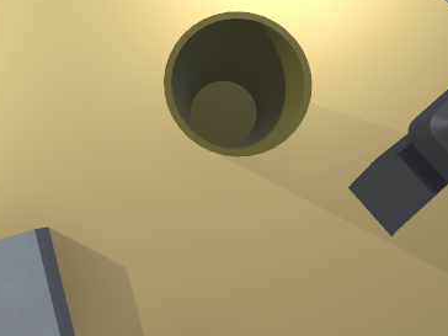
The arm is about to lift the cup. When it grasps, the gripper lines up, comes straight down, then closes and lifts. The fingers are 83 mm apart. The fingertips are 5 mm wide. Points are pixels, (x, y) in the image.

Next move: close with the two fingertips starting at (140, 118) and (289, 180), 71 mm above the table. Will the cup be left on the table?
Yes
